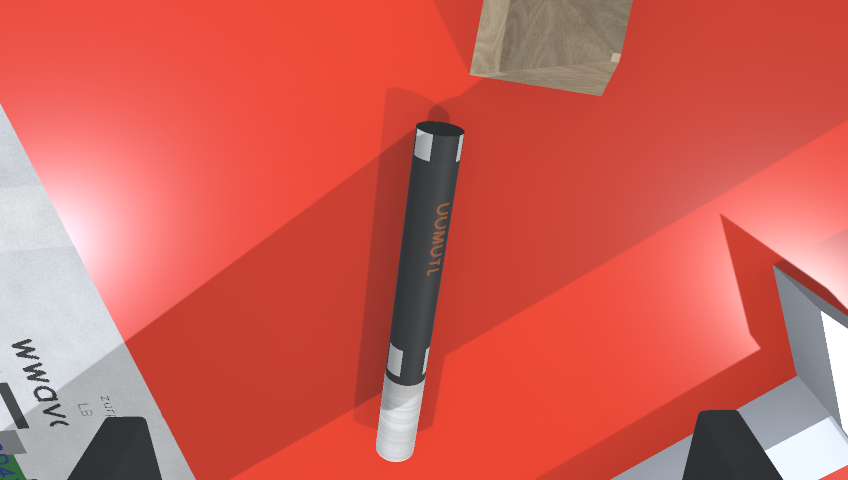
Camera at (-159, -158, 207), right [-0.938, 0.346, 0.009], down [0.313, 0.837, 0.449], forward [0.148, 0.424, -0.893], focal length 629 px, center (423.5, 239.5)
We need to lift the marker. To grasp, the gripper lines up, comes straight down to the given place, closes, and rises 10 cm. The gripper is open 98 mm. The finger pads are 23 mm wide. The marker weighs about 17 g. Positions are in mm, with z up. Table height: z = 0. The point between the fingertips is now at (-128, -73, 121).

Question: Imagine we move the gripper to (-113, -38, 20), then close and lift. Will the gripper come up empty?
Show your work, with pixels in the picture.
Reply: Open fingertips: (278, 327) and (553, 324)
Their height above the table: 20 mm
Way in: clear.
Between the pads: nothing. They close 4 mm short of it.
Answer: Yes.
